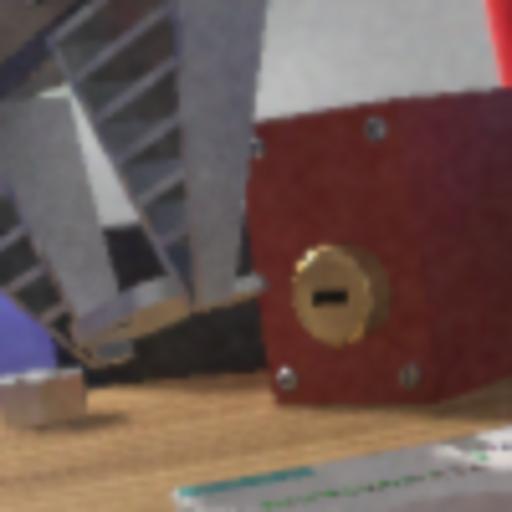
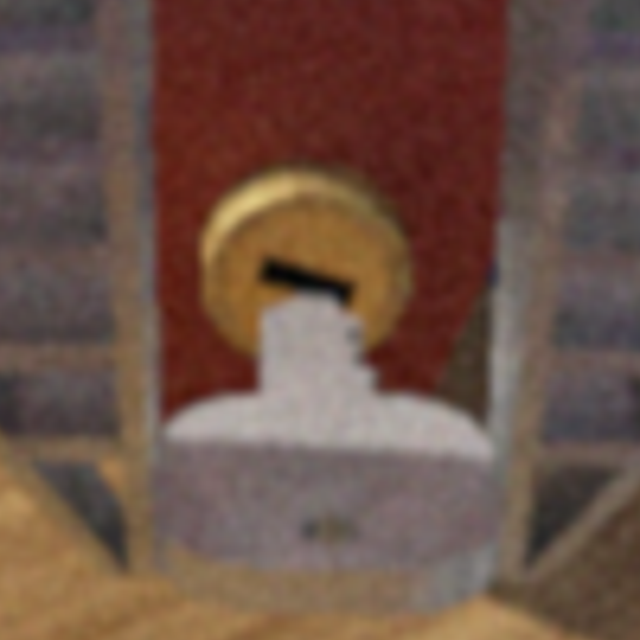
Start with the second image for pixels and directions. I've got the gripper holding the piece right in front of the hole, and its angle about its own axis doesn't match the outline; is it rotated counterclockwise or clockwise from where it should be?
It's rotated 19° counterclockwise from where it should be.
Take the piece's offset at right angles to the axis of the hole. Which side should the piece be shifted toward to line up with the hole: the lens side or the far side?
the far side
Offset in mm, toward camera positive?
5.4 mm
